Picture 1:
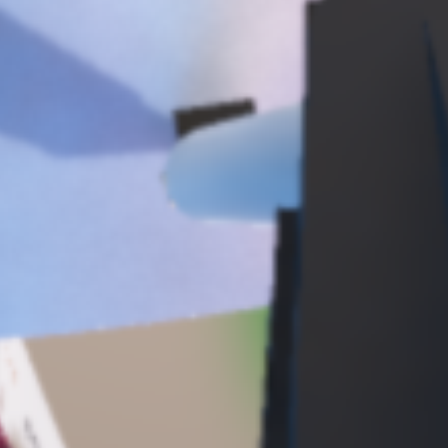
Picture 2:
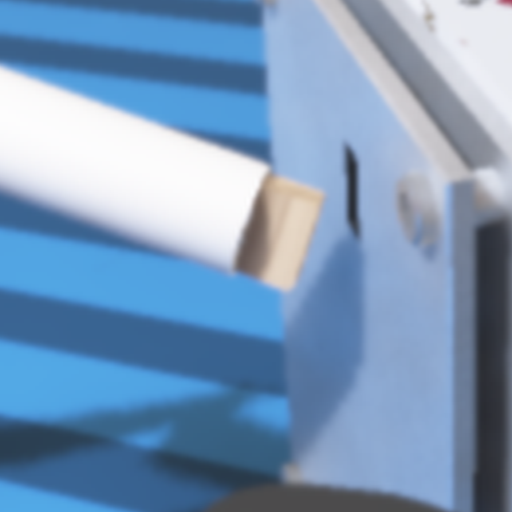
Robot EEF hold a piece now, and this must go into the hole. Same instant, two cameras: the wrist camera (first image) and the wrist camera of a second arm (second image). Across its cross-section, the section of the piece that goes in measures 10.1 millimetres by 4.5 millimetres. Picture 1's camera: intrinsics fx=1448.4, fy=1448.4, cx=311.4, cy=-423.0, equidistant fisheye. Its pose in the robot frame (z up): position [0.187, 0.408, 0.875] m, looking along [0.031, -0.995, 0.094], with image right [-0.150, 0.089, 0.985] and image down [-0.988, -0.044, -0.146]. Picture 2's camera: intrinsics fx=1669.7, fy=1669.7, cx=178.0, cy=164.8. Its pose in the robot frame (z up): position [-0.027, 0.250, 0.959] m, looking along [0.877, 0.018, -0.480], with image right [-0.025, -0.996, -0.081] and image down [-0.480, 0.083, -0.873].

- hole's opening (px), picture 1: [215, 120]
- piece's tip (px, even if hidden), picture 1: [201, 176]
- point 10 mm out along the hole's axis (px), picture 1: [220, 159]
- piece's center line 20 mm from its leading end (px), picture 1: [246, 171]
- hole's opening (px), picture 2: [352, 191]
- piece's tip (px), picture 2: [308, 242]
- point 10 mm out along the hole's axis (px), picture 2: [261, 206]
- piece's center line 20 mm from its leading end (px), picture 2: [132, 178]
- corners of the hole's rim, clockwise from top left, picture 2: [344, 137], [357, 158], [360, 243], [347, 221]
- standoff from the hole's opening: 6 mm
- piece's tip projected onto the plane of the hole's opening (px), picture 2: [364, 232]
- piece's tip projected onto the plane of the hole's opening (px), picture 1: [199, 152]

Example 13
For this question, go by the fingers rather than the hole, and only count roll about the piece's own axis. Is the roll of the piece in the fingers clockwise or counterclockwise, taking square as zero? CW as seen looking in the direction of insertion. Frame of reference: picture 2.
counterclockwise

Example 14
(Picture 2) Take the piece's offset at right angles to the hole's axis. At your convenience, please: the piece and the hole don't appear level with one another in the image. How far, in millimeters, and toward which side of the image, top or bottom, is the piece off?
Toward the bottom, 5 mm

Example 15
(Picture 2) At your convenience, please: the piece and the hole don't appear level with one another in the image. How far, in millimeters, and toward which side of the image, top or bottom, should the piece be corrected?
Toward the top, 5 mm

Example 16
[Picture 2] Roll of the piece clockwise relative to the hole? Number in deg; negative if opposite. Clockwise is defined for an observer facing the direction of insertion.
-8

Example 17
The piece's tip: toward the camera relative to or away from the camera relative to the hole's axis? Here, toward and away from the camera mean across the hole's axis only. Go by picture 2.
toward

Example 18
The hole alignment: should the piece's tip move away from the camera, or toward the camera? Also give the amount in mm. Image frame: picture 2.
2 mm away

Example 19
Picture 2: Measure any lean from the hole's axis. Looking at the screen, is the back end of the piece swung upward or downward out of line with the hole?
upward

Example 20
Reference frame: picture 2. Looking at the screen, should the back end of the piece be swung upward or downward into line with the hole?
downward

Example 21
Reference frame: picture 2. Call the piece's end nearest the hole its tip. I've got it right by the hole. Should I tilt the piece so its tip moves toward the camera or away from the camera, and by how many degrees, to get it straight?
Tip away from the camera, 18°

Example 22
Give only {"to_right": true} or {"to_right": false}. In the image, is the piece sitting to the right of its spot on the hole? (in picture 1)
{"to_right": false}

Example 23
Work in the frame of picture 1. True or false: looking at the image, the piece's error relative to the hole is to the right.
False
